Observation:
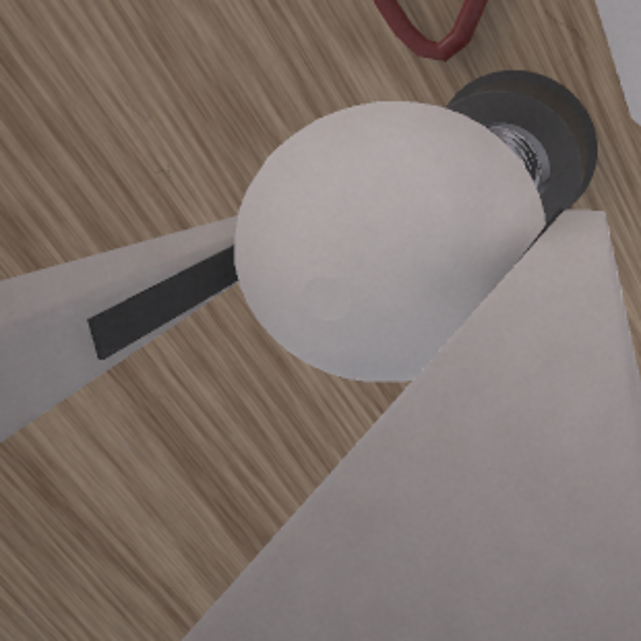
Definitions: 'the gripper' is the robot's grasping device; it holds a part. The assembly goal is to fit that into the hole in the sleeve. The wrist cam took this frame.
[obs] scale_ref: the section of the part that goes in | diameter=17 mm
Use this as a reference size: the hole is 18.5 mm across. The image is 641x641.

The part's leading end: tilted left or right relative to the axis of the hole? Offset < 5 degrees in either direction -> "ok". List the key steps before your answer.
Leading end at (498, 167)
50 mm back along its center line: (358, 274)
If it were straight, that would be at (410, 271)
The difference has a component of 53.8 px left
At about 9.08 px/mm, that's 53.8 / 9.08 = 5.9 mm
Its rear end leans asin(5.9 / 50) = 7° that way, so its leading end points right
Answer: right

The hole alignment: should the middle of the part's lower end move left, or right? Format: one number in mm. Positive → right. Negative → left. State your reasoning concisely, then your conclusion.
Leading end at (498, 167), hole at (502, 168)
Gap along the axis ≈ 8.3 mm
Pushed straight in, it lands at (506, 157)
Its miss has a component of 4.9 px right
Scale that way ≈ 5.16 px/mm
Offset = 4.9 / 5.16 = 0.9 mm
Answer: -0.9

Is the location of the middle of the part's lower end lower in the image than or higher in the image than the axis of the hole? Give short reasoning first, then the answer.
Leading end at (498, 167), hole at (502, 168)
Gap along the axis ≈ 8.3 mm
Pushed straight in, it lands at (506, 157)
Its miss has a component of 10.8 px toward the top of the picture
Scale that way ≈ 4.89 px/mm
Offset = 10.8 / 4.89 = 2.2 mm
Answer: higher
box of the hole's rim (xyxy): [454, 123, 549, 212]
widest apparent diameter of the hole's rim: 96 px
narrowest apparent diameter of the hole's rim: 88 px
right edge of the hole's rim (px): (549, 167)
